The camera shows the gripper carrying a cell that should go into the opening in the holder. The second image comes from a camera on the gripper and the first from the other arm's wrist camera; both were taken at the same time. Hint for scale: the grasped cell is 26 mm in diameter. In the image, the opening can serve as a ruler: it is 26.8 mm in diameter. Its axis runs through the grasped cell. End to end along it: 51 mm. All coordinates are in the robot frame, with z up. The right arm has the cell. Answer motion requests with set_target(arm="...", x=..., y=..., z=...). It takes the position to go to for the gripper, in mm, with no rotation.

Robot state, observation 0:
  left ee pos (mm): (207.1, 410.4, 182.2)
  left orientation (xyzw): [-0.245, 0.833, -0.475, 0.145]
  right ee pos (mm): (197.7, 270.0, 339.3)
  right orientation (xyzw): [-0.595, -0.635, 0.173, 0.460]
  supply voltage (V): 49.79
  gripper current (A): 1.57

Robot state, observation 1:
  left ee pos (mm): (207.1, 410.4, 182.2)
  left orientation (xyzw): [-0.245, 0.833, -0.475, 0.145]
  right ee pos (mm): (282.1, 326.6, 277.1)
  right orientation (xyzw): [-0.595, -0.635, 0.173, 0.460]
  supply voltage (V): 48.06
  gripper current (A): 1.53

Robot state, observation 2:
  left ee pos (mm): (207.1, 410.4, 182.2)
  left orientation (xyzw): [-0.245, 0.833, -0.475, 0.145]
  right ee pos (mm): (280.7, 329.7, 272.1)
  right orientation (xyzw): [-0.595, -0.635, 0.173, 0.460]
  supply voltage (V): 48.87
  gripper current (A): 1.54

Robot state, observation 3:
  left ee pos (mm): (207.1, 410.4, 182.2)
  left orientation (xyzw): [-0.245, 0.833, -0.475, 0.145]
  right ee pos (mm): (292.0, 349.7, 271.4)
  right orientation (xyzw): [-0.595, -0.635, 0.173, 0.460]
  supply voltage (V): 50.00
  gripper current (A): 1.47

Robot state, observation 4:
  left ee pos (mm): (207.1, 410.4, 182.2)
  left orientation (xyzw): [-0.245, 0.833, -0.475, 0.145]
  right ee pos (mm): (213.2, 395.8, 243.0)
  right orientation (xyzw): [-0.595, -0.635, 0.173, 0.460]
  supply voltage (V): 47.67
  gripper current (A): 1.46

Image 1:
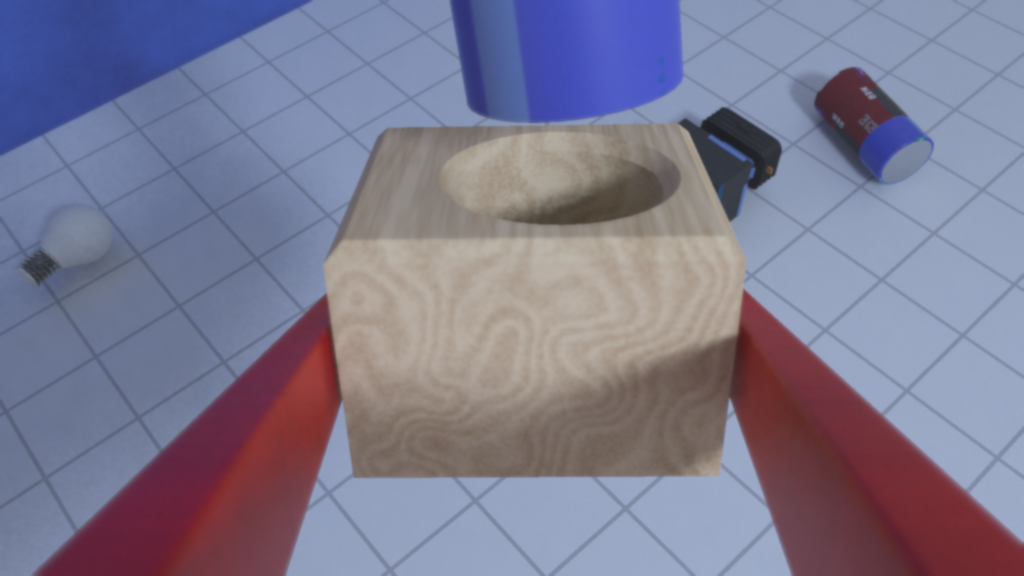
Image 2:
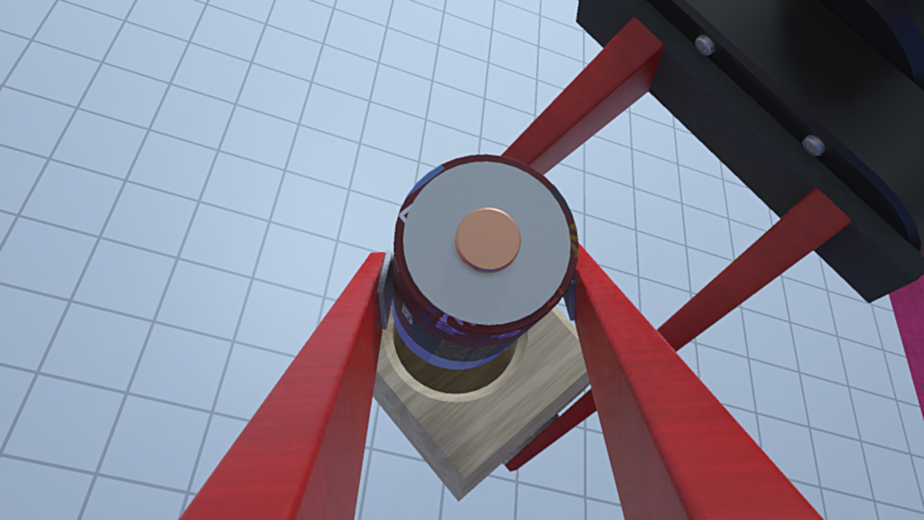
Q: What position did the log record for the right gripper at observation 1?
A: (282.1, 326.6, 277.1)
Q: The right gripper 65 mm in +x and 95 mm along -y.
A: set_target(arm="right", x=278.2, y=300.8, z=243.0)
